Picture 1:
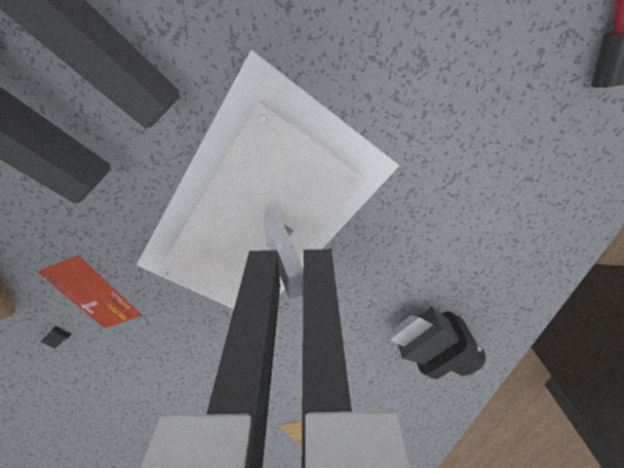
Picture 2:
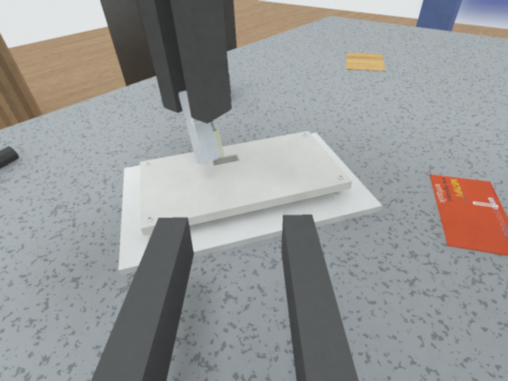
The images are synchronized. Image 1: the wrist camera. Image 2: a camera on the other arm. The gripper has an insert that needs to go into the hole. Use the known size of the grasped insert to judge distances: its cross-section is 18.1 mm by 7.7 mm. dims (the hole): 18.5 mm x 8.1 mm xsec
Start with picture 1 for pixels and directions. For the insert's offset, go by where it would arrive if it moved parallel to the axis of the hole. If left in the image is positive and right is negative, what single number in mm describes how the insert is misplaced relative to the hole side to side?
+6.7 mm

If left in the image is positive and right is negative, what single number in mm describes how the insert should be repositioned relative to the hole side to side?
-6.7 mm

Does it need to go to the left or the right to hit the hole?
right

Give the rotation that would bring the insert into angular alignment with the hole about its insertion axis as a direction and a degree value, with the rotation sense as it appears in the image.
clockwise 37 deg

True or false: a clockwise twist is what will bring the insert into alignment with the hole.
True

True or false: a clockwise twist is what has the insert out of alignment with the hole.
False

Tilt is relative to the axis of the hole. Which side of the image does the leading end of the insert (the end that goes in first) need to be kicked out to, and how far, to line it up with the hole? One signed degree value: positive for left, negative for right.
-21°

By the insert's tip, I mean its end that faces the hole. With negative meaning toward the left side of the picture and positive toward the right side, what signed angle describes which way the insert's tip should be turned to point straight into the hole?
+21°

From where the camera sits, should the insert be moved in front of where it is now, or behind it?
behind

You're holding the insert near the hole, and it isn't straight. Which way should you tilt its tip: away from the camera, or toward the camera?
away
